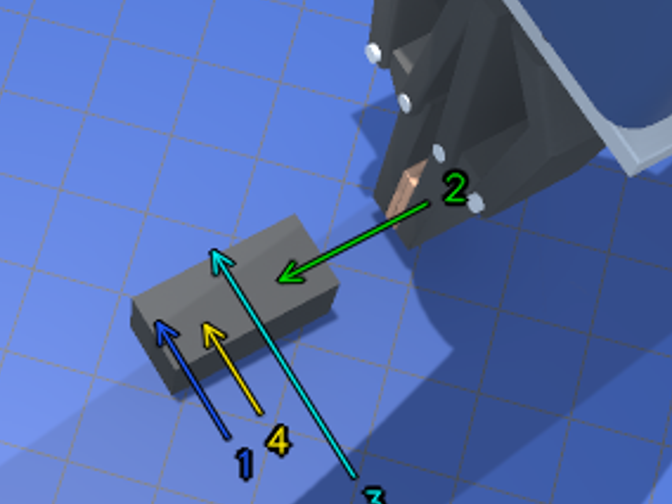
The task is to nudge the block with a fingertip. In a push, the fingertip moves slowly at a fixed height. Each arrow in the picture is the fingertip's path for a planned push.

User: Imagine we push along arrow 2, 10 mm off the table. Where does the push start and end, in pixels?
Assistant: From (426, 203) to (280, 280)

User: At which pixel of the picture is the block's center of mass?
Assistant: (232, 305)

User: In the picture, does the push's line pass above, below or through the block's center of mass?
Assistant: Through it

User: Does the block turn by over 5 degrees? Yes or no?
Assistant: No
